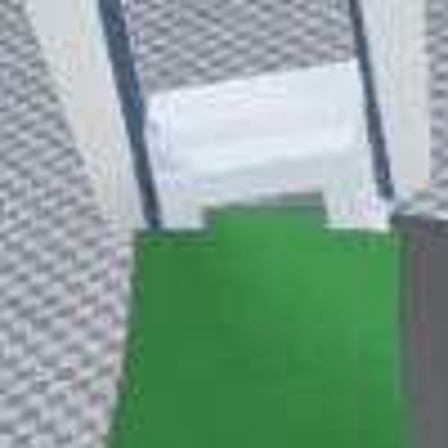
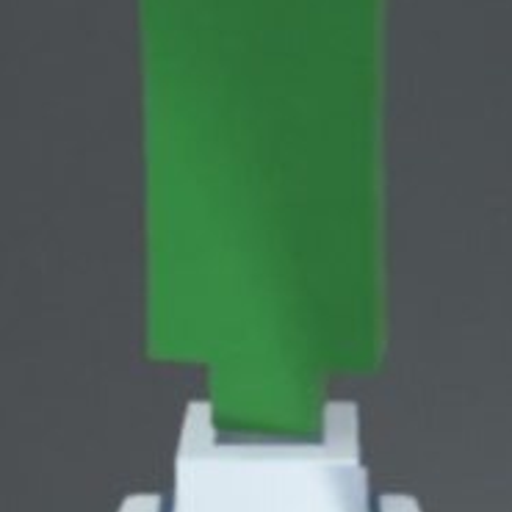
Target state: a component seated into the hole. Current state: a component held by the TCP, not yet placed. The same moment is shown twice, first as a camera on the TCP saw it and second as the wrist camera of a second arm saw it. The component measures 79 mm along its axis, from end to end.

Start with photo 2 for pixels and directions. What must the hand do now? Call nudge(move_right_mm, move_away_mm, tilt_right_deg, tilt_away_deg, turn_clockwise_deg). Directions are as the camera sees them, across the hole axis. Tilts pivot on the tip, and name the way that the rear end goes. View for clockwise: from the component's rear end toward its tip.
nudge(0.0, 0.0, 0, 0, -10)

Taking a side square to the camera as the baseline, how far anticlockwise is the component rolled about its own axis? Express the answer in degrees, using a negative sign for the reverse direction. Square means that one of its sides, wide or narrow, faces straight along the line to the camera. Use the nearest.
-13
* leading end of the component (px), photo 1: [268, 241]
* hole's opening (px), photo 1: [268, 237]
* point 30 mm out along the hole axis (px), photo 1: [262, 360]
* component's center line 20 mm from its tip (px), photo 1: [264, 320]
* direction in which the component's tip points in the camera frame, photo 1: [-0.02, -0.47, 0.89]
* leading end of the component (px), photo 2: [269, 420]
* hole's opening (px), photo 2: [270, 429]
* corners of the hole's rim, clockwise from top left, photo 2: [219, 414], [322, 415], [322, 445], [214, 444]
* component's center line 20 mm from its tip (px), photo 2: [267, 242]
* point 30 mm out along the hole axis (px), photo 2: [266, 154]
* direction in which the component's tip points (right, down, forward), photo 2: [0.00, 0.86, 0.51]
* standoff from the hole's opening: 0.001 m
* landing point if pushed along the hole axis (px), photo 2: [269, 429]
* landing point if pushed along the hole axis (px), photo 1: [268, 237]

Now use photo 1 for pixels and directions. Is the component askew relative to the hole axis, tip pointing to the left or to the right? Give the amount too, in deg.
0 degrees

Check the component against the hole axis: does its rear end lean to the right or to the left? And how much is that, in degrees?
0 degrees
